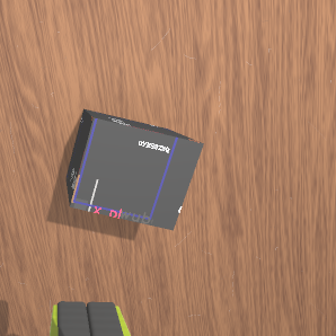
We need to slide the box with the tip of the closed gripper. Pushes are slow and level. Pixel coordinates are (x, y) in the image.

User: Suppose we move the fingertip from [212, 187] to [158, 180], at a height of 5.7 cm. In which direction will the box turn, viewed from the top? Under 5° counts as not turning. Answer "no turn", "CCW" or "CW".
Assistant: no turn
